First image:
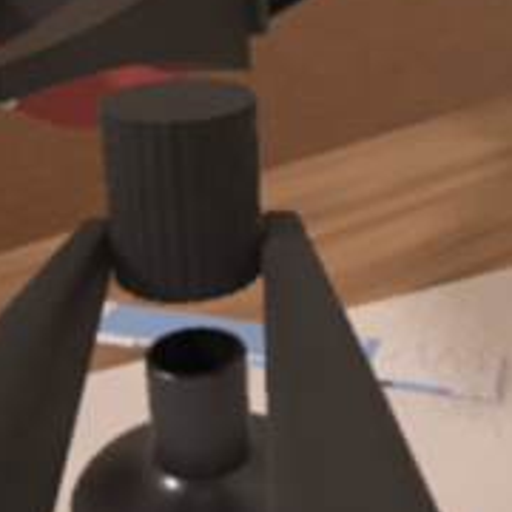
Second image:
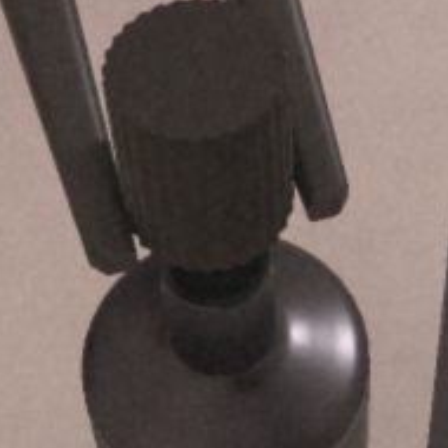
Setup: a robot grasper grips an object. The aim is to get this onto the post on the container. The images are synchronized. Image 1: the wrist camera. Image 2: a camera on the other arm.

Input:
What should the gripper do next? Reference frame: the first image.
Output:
It's lined up and straight, so guide it straight on.

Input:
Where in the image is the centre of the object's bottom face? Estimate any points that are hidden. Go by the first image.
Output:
[188, 269]

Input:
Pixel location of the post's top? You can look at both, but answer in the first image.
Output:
[195, 350]

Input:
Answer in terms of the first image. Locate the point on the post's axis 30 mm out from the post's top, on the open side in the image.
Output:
[181, 136]

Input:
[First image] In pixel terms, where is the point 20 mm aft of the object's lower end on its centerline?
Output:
[178, 121]

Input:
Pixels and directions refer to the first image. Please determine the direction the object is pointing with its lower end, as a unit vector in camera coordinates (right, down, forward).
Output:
[0.04, 0.95, 0.32]

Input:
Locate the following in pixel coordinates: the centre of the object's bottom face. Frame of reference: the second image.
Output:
[209, 198]

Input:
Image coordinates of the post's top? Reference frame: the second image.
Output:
[214, 258]

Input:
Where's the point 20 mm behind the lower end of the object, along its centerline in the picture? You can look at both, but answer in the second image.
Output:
[197, 83]

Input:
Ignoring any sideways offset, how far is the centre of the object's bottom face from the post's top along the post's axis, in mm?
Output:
12.0 mm

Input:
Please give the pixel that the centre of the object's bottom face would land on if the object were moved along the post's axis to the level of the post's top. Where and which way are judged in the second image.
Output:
[216, 257]

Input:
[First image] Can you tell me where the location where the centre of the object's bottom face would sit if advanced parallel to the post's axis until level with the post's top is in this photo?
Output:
[194, 351]
